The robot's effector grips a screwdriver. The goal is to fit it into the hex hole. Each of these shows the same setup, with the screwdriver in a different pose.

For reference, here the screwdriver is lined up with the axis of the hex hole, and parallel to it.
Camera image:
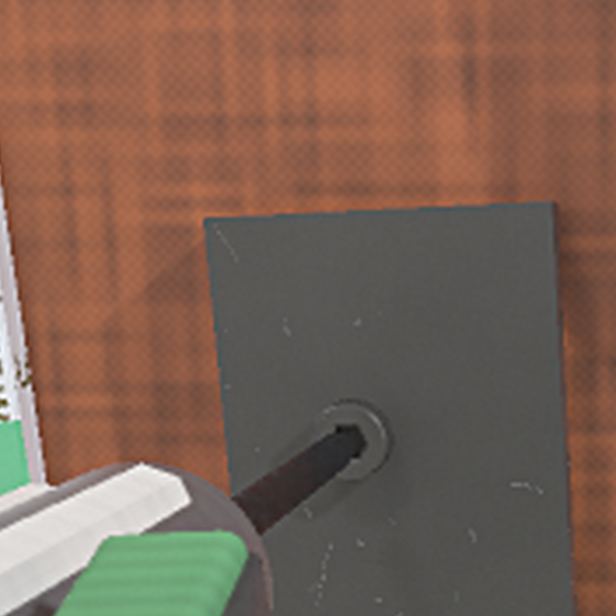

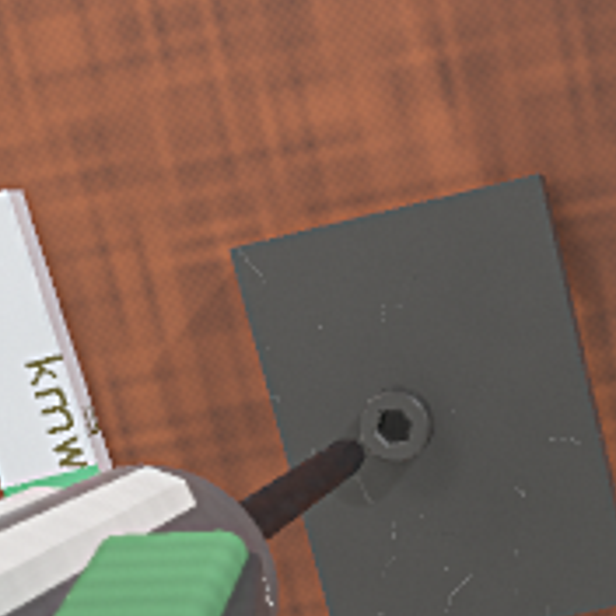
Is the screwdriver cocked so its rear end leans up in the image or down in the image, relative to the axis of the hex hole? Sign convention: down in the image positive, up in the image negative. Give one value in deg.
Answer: 0

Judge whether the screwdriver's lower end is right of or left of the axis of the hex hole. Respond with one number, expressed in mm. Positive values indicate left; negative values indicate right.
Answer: 2

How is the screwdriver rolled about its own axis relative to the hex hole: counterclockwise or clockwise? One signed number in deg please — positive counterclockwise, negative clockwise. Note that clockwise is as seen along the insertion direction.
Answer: -10

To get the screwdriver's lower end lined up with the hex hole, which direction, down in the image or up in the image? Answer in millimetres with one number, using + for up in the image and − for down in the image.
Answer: 0

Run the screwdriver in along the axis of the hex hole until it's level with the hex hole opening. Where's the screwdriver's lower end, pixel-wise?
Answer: (381, 430)

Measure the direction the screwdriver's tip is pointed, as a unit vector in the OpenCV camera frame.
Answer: [0.05, -0.24, 0.97]

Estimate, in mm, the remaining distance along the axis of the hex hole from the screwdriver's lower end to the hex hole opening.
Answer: Hard to tell from nearly end-on: about 20 to 44 mm. A look from the side would settle it.

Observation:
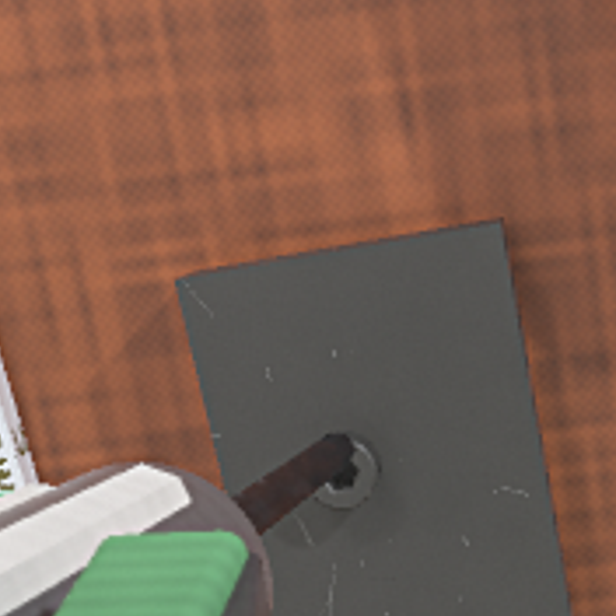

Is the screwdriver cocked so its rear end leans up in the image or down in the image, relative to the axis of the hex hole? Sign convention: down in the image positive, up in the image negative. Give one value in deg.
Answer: -3

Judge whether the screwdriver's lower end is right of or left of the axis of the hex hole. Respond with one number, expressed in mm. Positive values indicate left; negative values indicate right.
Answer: -2

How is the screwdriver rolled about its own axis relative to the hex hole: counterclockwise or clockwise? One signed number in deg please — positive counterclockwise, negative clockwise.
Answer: -7

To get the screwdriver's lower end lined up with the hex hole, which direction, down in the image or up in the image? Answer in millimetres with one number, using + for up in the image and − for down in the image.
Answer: -7

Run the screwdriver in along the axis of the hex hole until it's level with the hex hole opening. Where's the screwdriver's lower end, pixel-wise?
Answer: (355, 423)

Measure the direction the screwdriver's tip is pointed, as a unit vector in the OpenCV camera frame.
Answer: [0.04, -0.25, 0.97]

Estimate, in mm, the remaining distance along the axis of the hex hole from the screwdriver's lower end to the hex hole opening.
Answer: Hard to tell from nearly end-on: about 12 to 36 mm. A look from the side would settle it.

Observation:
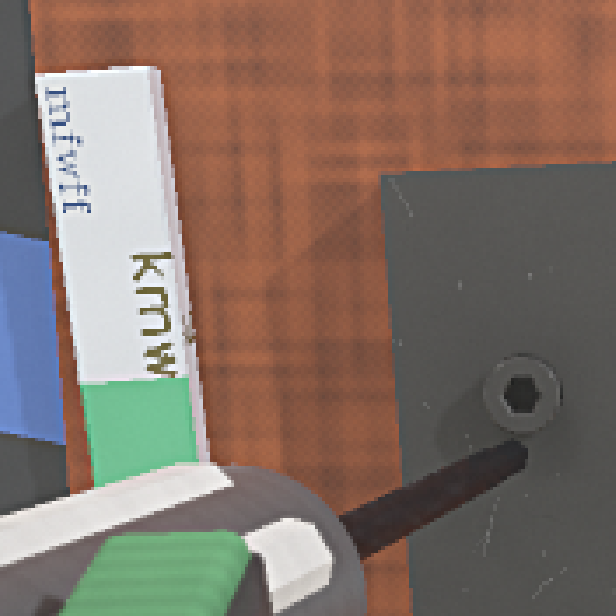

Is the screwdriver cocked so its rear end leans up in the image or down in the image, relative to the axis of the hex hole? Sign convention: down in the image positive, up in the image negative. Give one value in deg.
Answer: 0

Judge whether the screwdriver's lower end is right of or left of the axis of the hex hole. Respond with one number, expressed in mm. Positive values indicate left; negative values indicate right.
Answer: 0

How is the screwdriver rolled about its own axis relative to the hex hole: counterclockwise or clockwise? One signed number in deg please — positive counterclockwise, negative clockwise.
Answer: 21

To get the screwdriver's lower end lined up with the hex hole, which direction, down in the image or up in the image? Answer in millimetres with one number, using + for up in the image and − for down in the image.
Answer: 6

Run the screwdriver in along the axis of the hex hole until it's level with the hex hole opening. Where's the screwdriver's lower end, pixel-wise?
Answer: (520, 442)

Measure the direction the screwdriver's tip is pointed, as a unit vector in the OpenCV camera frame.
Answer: [0.22, -0.24, 0.95]

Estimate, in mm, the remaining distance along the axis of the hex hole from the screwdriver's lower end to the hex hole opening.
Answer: Hard to tell from nearly end-on: about 7 to 30 mm. A look from the side would settle it.

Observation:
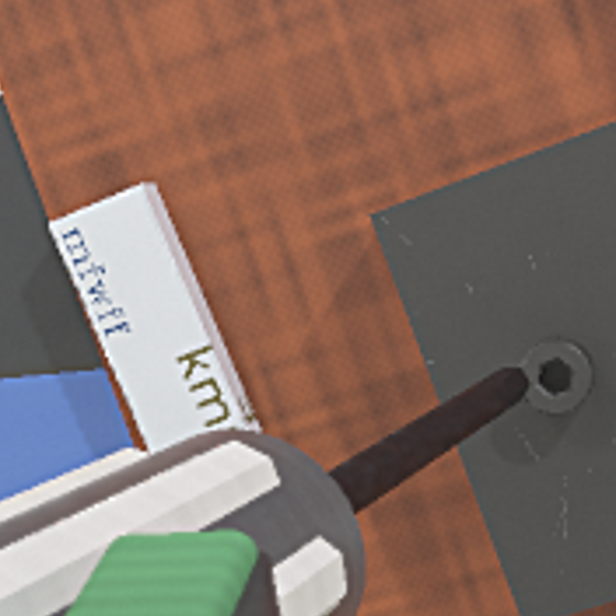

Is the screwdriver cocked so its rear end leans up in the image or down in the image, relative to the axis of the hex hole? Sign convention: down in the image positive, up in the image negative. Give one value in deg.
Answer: 3

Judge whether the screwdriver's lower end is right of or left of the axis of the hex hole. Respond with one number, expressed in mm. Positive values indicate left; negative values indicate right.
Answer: 3

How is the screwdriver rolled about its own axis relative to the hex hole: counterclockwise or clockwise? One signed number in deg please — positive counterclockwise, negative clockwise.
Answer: -21

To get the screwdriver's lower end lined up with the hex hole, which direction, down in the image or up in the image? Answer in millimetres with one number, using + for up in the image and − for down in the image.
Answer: -2

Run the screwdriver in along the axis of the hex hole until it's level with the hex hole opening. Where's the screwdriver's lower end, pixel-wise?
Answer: (535, 363)

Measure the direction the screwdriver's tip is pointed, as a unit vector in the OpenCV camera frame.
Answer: [0.22, -0.31, 0.92]

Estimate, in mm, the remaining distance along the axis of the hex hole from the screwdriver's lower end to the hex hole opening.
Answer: Hard to tell from nearly end-on: about 17 to 41 mm. A look from the side would settle it.

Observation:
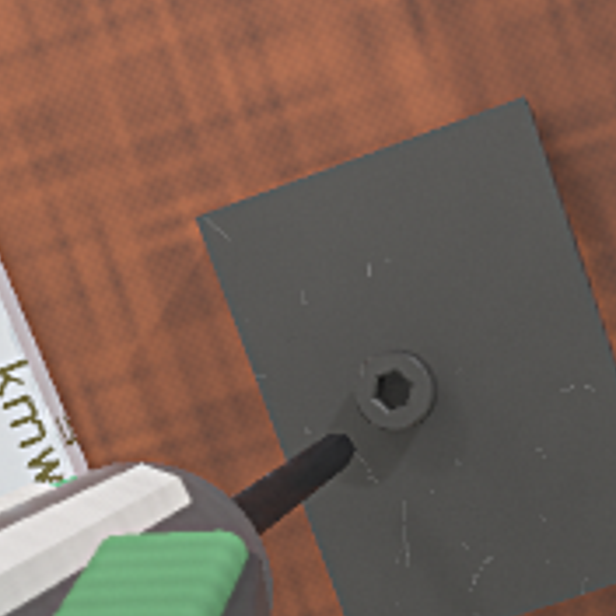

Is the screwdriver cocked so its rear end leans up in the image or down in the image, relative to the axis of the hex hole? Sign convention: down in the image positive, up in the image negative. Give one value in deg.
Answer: 3

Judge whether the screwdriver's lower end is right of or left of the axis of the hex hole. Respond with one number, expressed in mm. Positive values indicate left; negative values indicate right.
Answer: 6

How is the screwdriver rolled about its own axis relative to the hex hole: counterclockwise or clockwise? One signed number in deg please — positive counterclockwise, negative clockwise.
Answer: -16

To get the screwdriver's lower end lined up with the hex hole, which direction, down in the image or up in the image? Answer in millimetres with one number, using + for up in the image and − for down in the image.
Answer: 7

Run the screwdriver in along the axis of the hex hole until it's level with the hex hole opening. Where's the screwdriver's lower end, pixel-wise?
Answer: (344, 447)

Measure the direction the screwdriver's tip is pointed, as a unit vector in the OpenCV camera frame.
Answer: [0.04, -0.25, 0.97]

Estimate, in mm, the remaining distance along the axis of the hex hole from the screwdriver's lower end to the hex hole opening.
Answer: Hard to tell from nearly end-on: about 0 to 20 mm. A look from the side would settle it.

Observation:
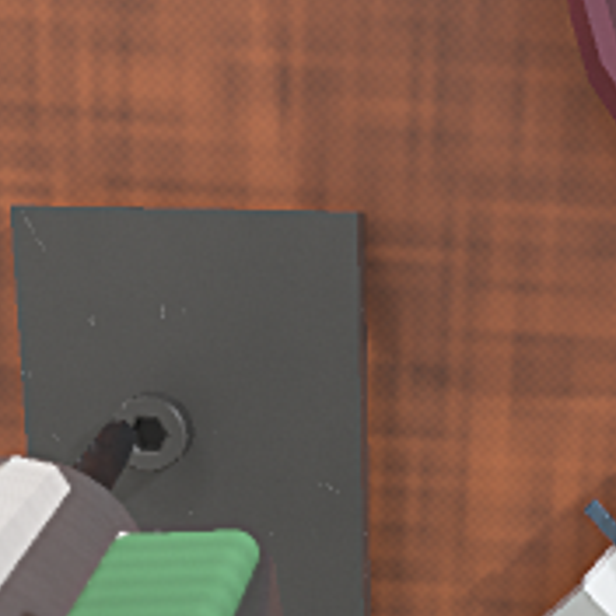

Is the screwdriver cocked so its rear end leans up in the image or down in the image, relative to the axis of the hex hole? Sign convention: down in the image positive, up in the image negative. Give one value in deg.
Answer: 1

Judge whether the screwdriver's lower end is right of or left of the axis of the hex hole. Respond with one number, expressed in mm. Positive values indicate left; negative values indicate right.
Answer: 1

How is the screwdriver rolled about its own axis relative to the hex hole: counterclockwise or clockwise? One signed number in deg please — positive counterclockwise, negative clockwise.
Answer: 9

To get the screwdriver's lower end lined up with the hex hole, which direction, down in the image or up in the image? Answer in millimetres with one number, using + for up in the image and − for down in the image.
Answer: -1

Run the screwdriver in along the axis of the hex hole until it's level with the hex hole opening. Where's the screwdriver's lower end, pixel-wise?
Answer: (141, 424)

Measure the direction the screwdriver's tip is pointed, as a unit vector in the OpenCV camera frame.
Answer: [-0.17, -0.26, 0.95]

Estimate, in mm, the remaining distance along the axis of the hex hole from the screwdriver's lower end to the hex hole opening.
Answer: Hard to tell from nearly end-on: about 7 to 30 mm. A look from the side would settle it.

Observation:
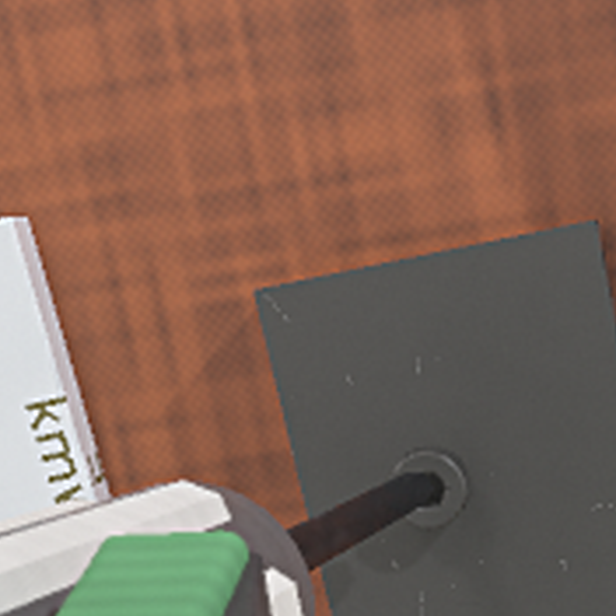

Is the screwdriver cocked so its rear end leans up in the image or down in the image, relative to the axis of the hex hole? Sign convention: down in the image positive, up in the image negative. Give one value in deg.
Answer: -2

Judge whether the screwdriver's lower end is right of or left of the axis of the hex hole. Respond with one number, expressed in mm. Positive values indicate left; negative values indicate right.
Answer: 1

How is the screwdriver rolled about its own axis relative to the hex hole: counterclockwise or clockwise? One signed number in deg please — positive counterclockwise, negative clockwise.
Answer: -9

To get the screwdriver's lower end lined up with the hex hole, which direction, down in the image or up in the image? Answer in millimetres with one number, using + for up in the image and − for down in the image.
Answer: -1

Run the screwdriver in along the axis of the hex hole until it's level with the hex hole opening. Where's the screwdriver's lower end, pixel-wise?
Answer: (421, 482)

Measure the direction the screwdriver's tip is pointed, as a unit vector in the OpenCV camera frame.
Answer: [0.12, -0.21, 0.97]

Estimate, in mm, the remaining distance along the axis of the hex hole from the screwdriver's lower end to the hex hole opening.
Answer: Hard to tell from nearly end-on: about 0 to 21 mm. A look from the side would settle it.
